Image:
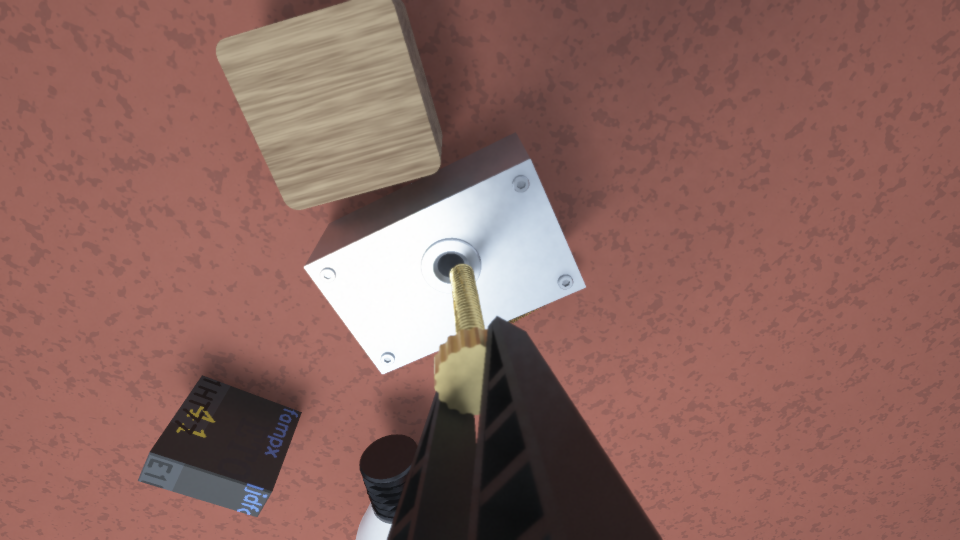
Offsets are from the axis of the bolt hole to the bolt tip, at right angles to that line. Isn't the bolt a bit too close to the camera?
No

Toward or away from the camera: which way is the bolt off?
Away from the camera

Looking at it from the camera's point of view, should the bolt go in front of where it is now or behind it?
front

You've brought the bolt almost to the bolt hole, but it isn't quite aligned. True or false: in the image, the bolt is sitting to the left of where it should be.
False

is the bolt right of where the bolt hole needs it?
yes

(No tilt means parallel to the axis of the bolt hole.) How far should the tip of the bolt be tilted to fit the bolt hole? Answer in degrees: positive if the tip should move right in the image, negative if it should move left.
+2.4°

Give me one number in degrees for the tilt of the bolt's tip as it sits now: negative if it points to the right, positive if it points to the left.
+2.4°

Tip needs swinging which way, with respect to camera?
Toward the camera.
